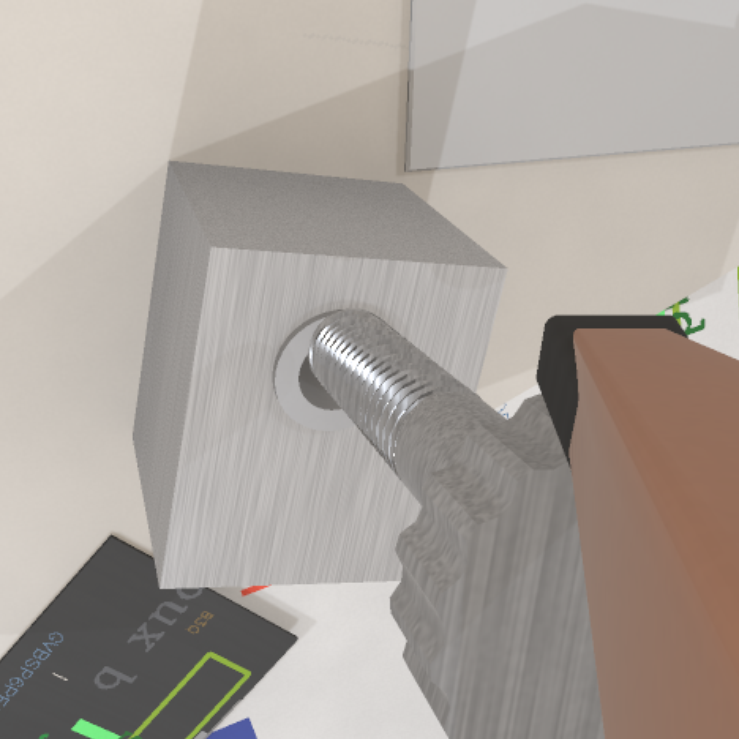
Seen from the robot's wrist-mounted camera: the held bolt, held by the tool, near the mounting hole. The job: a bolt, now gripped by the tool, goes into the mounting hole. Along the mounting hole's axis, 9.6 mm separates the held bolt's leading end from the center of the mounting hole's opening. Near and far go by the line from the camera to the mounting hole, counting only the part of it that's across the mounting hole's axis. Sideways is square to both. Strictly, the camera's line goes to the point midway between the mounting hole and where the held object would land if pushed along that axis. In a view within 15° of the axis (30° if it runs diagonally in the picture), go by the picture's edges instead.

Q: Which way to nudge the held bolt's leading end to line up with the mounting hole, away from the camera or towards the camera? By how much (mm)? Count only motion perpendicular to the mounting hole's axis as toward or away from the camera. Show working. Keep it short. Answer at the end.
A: Tip at [349, 349], mounting hole at [338, 373]
Gap along the axis ≈ 9.6 mm
Pushed straight in, it lands at [329, 319]
Its miss has a component of 50.9 px towards the camera
Scale that way ≈ 5.83 px/mm
Offset = 50.9 / 5.83 = 8.7 mm
=> 8.7 mm away

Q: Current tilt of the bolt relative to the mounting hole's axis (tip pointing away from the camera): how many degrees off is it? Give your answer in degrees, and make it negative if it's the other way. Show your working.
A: Tip at [349, 349]
50 mm back along its center line: [525, 523]
If it were straight, that would be at [527, 610]
The difference has a component of 67.3 px towards the camera
At about 8.51 px/mm, that's 67.3 / 8.51 = 7.9 mm
Its tail end leans asin(7.9 / 50) = 9° that way, so its tip points away from the camera
=> 9
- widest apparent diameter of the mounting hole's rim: 83 px
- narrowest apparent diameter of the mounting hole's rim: 69 px
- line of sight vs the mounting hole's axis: 34°
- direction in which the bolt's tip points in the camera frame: [-0.23, -0.18, 0.96]
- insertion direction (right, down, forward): [-0.24, -0.34, 0.91]
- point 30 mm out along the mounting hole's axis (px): [413, 493]
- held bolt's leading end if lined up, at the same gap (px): [359, 406]
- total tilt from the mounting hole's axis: 10°
